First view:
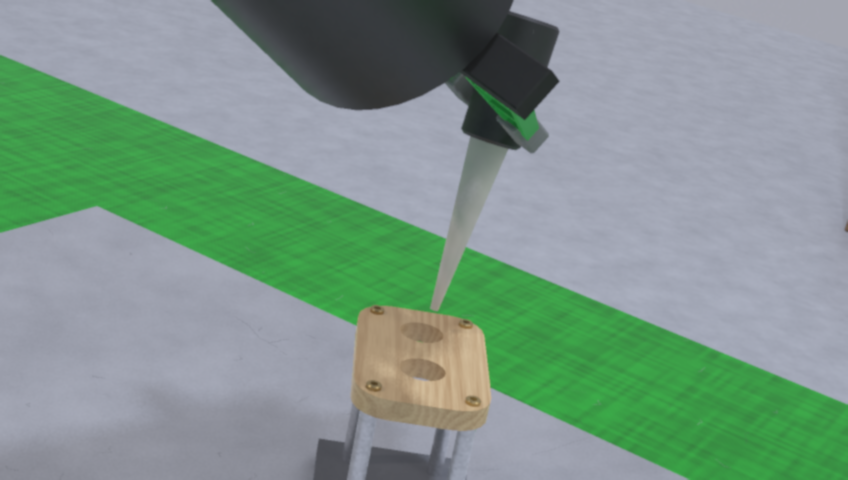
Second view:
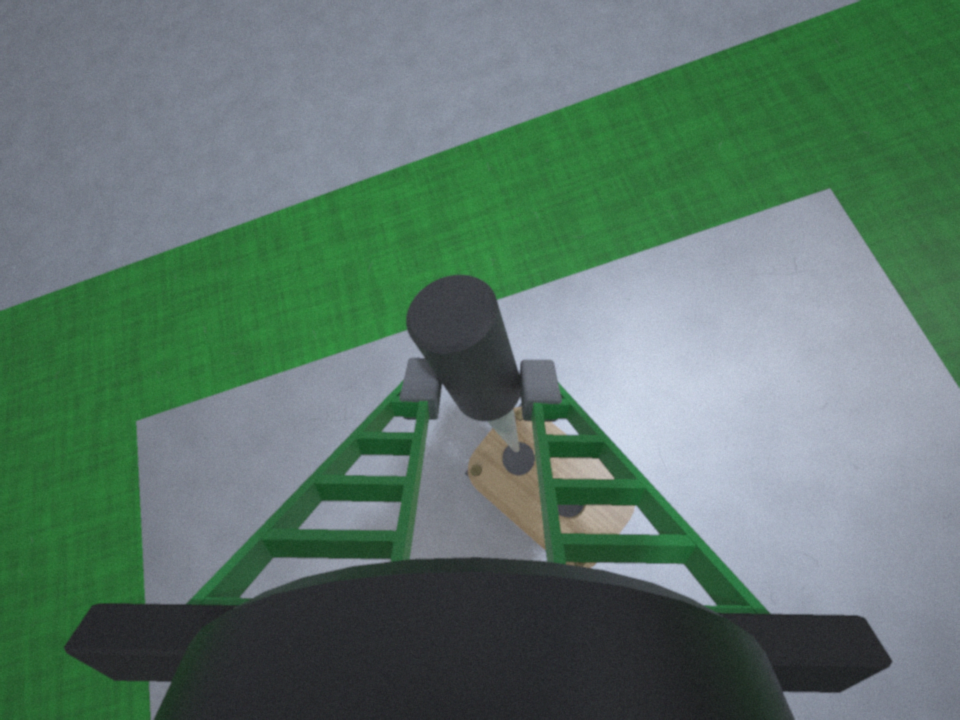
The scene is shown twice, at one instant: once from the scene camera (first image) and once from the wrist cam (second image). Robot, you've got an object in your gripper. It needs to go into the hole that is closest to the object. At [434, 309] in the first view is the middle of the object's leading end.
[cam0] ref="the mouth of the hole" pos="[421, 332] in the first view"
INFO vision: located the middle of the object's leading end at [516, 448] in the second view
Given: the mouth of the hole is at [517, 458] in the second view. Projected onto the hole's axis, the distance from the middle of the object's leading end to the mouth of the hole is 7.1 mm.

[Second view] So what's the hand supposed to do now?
Tilt the object's back end 4° to the right and 14° toward the bottom of the picture, pivoting on its tip. Move the object 3 mm toward the bottom of the picture. Then guide it straight in.
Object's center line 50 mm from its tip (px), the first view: [486, 150]
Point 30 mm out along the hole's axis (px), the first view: [440, 240]
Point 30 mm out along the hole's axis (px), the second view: [511, 455]
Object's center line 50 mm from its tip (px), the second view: [490, 394]
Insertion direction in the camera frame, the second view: [0.15, 0.25, 0.96]
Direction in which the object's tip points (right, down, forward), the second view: [0.21, 0.48, 0.85]
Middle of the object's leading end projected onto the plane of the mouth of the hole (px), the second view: [517, 449]
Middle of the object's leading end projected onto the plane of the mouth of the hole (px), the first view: [429, 330]
